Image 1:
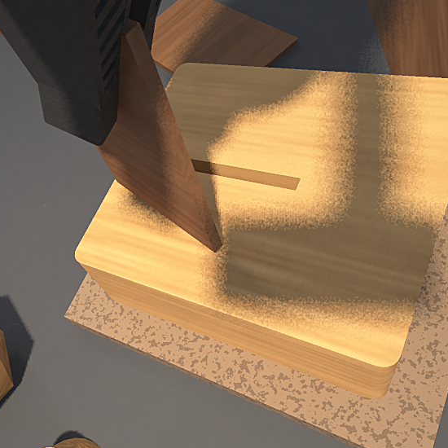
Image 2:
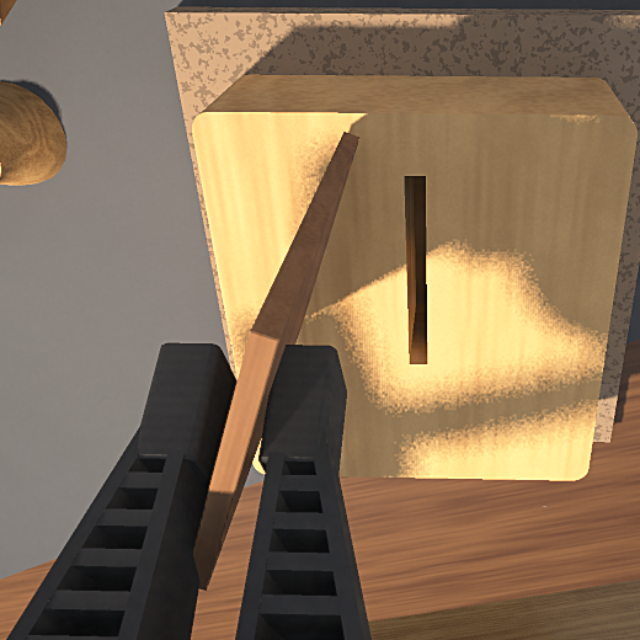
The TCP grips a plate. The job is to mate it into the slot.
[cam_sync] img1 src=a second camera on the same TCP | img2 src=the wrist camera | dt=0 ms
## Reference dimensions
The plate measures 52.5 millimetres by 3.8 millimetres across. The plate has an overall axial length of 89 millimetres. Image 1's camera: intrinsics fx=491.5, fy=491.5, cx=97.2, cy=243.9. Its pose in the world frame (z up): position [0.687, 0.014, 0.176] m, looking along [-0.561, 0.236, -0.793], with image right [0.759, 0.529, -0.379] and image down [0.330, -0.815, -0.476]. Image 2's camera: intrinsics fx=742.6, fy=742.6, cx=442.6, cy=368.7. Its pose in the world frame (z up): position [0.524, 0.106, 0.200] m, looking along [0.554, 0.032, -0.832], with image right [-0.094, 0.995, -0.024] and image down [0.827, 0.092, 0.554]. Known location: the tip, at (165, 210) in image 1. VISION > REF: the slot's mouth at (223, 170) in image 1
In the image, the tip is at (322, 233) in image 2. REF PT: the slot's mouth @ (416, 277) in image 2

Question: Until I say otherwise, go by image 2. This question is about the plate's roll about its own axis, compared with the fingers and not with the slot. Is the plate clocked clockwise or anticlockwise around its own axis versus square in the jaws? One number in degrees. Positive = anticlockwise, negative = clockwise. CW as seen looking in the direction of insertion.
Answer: -20.2
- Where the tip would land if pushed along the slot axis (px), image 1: (167, 214)
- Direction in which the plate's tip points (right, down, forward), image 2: [0.02, -0.55, 0.83]
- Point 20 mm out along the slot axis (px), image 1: (213, 135)
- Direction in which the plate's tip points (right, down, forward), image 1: [0.38, 0.48, 0.79]
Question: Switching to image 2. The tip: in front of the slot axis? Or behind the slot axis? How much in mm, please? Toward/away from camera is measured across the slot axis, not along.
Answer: 6.2 mm in front
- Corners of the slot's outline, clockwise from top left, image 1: (162, 153), (300, 178), (295, 190), (157, 164)
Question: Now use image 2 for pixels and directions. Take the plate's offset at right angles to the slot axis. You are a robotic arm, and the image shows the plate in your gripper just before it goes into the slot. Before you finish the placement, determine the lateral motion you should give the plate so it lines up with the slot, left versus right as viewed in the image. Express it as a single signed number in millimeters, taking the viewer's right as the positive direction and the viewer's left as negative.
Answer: +25.7 mm
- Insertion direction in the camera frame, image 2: [0.02, -0.55, 0.83]
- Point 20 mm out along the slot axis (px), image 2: (412, 315)
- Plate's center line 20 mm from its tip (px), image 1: (149, 179)
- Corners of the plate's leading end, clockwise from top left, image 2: (344, 131), (360, 136), (303, 322), (289, 317)
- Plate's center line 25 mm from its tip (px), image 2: (304, 279)
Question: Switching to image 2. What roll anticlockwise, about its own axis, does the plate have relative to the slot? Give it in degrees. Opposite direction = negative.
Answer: -20.2
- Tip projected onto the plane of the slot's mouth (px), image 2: (323, 230)
